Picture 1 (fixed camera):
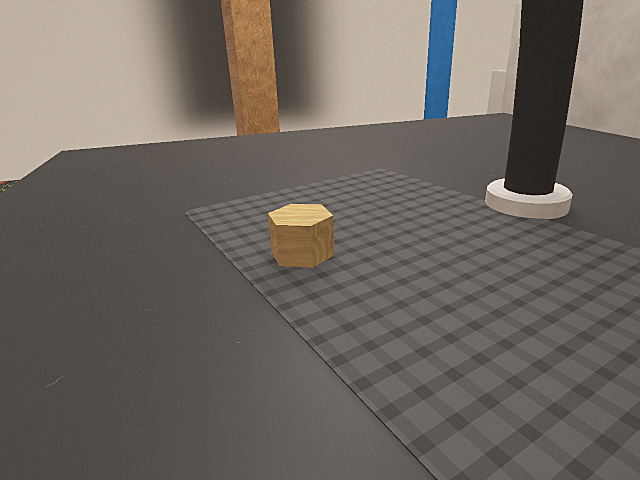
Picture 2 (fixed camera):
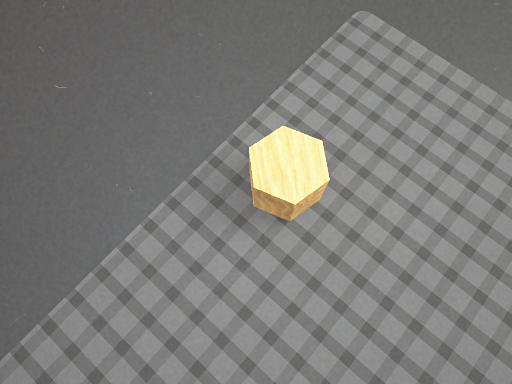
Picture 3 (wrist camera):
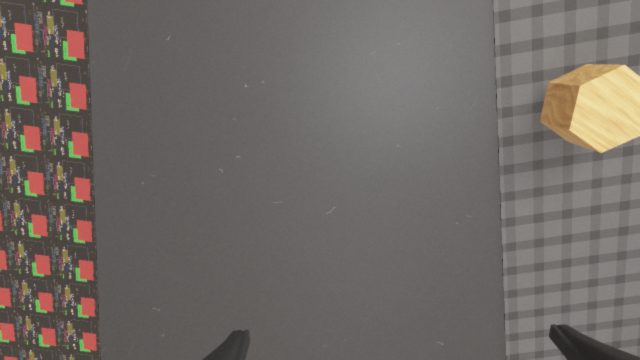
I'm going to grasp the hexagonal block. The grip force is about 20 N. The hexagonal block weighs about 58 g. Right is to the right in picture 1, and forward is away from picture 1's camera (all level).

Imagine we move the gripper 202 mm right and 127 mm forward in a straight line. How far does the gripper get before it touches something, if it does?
All the way
